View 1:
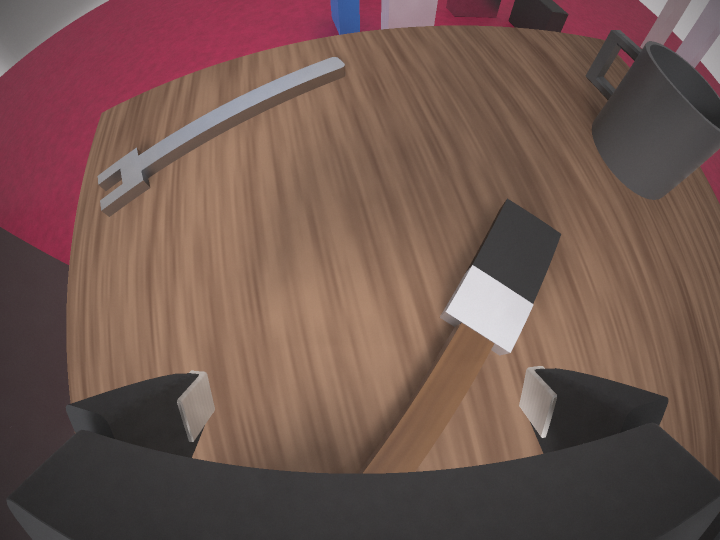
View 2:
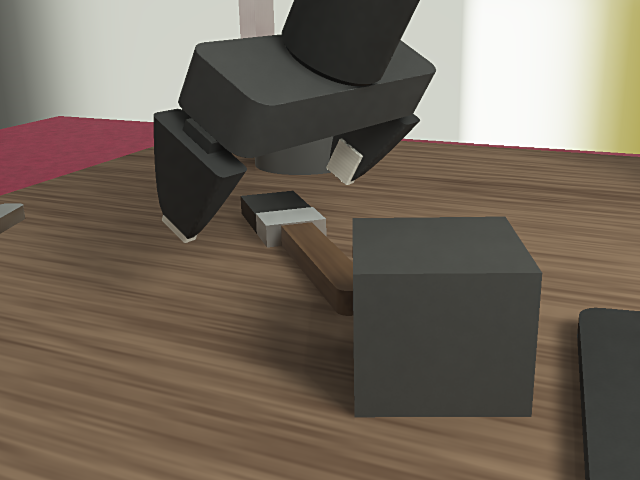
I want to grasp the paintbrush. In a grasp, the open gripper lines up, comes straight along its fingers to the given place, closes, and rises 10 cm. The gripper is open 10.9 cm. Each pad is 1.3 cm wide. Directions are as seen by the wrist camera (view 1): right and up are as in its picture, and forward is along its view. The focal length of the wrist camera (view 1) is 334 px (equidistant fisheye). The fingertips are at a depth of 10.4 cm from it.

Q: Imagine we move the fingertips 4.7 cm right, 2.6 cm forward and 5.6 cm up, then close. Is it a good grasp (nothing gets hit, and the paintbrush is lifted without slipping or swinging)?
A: No

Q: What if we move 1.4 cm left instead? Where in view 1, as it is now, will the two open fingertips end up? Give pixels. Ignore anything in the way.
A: (178, 387) and (486, 391)

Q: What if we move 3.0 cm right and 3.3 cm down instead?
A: (298, 477) and (572, 452)

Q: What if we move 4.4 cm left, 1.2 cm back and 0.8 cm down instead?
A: (103, 406) and (403, 437)

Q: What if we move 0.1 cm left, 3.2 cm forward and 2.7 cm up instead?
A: (236, 306) and (491, 303)

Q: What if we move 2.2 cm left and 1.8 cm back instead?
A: (135, 400) and (483, 414)

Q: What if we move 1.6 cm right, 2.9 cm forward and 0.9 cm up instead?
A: (272, 351) and (525, 343)
